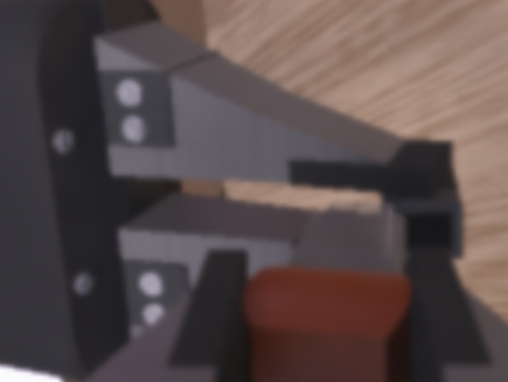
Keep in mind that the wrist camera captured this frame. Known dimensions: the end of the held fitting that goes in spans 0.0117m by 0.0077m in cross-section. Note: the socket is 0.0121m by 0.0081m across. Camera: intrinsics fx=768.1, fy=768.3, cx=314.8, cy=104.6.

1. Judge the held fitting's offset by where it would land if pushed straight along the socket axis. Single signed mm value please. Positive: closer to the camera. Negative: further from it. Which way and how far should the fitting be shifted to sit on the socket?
-3
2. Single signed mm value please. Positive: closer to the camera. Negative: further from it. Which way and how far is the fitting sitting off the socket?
3
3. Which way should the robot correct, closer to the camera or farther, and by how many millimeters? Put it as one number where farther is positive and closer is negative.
+3 mm
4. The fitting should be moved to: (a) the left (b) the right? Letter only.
b
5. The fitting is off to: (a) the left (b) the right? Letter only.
a
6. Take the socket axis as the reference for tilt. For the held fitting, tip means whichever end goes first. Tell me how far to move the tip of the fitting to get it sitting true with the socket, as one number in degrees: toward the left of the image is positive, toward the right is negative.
5°
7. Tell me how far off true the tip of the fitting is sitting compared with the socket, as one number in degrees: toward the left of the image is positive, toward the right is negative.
-5°
